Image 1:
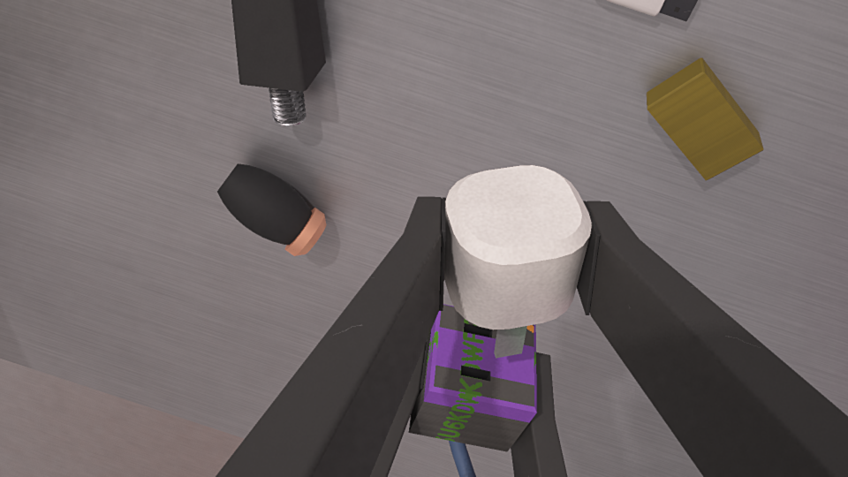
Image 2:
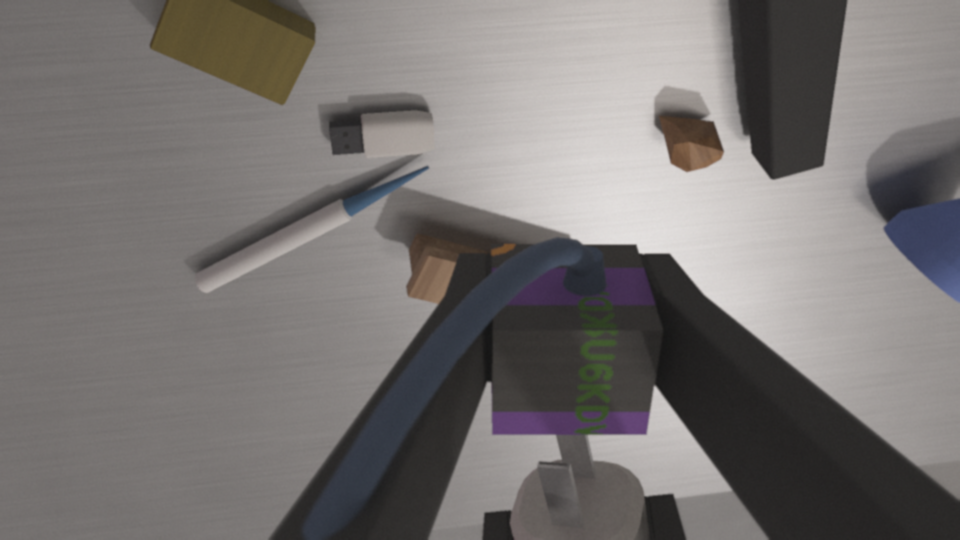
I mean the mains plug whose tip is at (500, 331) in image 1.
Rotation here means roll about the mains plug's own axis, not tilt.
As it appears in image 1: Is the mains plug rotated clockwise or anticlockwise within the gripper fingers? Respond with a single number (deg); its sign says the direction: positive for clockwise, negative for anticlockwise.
-14
